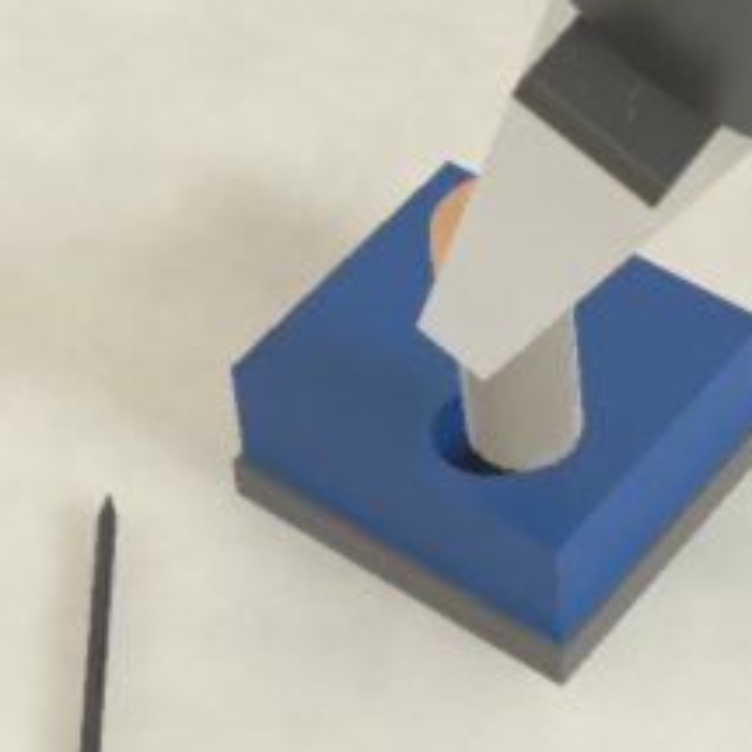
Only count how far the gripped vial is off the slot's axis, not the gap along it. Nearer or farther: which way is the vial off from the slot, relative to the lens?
Nearer
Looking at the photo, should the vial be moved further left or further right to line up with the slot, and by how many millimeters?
Further left, 6.6 mm
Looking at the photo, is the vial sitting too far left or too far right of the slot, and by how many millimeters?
Too far right, 6.6 mm
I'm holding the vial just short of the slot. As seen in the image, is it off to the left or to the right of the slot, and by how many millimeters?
To the right, 6.6 mm
